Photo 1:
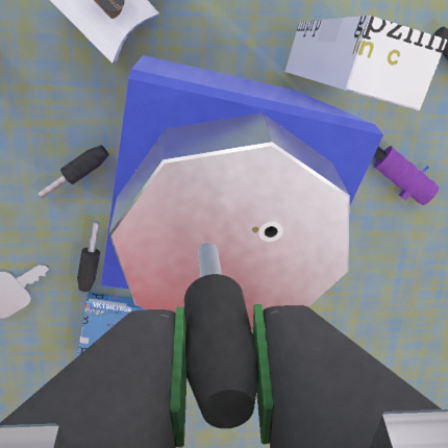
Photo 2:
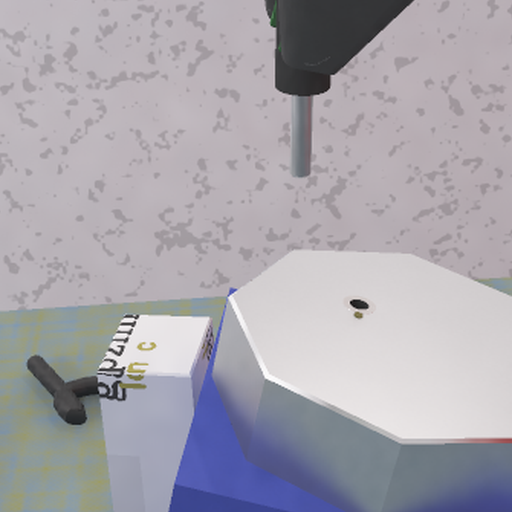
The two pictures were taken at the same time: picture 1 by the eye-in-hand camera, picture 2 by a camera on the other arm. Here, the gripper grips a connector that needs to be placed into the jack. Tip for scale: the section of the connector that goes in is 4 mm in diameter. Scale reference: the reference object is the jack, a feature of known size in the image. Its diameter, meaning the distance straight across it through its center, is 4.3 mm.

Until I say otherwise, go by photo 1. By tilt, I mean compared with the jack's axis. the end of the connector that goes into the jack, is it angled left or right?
left
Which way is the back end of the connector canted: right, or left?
It's canted right.
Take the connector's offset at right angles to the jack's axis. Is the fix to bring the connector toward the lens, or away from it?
Away from the lens, 27.4 mm.
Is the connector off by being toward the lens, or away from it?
Toward the lens, 27.4 mm.
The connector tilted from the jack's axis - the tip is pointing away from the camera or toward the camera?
Away
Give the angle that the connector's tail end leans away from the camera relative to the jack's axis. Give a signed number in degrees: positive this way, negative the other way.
-10
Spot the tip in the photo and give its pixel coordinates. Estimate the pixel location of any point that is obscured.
[207, 249]
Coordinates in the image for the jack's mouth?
[270, 231]
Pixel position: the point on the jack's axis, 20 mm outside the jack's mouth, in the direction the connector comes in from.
[281, 275]
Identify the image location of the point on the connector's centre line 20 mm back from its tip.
[214, 306]
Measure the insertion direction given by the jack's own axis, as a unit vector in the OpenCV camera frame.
[-0.07, -0.58, 0.81]
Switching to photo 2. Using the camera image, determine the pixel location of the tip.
[300, 175]
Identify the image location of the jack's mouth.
[359, 304]
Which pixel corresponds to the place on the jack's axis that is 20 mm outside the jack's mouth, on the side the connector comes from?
[380, 224]
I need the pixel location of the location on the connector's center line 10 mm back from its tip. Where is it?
[301, 126]
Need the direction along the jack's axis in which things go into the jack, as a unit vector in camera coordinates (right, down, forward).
[-0.17, 0.86, 0.48]
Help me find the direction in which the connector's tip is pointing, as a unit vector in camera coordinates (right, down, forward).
[0.01, 0.88, 0.47]
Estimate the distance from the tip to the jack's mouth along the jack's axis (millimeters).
38.6
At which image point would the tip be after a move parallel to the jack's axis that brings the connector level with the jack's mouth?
[261, 345]
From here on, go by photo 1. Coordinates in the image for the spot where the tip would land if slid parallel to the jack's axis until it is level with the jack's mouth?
[202, 161]
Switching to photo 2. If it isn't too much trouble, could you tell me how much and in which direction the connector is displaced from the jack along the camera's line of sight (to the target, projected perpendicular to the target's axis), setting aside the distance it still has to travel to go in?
26.2 mm toward the camera
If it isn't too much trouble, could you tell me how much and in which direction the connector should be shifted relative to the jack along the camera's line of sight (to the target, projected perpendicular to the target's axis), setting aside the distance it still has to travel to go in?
26.2 mm away from the camera
